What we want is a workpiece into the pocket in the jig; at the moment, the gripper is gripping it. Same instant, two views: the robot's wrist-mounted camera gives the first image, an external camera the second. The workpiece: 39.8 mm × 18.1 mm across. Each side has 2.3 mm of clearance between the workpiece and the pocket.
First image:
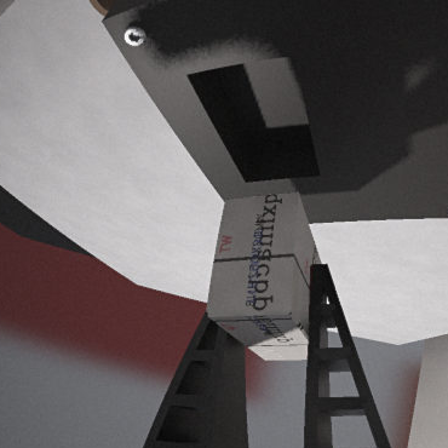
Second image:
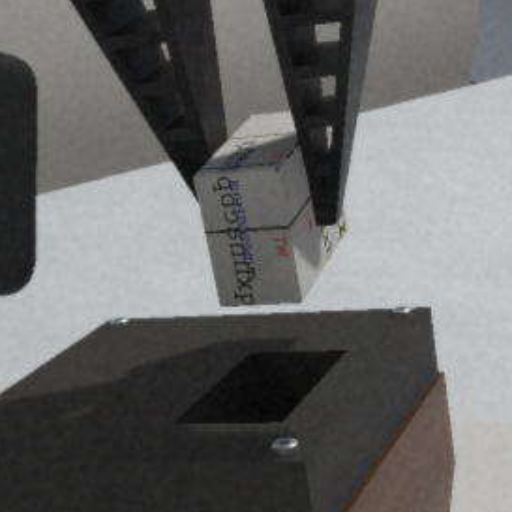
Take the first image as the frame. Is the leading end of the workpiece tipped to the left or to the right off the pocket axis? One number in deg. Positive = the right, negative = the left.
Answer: 3
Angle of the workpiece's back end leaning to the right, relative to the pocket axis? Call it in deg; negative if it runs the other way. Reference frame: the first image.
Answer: -3
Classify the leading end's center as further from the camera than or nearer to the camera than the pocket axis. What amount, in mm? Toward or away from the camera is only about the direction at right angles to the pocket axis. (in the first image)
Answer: Further, 22.5 mm
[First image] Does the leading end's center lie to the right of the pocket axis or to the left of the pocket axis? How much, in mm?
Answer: Right, 7.0 mm
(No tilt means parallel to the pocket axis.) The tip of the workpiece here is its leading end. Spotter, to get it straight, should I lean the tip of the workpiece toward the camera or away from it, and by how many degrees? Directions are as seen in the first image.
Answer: Toward the camera, 8°
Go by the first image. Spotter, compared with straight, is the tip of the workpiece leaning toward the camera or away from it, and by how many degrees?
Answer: Away from the camera, 8°
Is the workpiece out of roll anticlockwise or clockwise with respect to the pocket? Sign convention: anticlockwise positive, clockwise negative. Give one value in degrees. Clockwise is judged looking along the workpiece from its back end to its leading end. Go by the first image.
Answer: 2
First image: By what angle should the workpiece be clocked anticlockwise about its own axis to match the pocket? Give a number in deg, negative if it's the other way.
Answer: -2
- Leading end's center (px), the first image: x=281, y=238
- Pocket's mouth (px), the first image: x=263, y=131
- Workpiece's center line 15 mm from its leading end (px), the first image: x=277, y=288
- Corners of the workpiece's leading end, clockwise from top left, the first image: x=228, y=199, x=297, y=191, x=322, y=268, x=271, y=271
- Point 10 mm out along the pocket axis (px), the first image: x=259, y=165
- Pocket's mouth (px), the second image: x=264, y=384
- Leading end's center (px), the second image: x=287, y=267
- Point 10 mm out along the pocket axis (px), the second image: x=258, y=338
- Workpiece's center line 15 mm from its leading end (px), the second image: x=275, y=203
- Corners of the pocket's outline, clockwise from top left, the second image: x=172, y=423, x=250, y=352, x=348, y=350, x=282, y=422
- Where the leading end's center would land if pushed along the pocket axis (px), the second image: x=298, y=349
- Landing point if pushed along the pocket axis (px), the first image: x=284, y=181
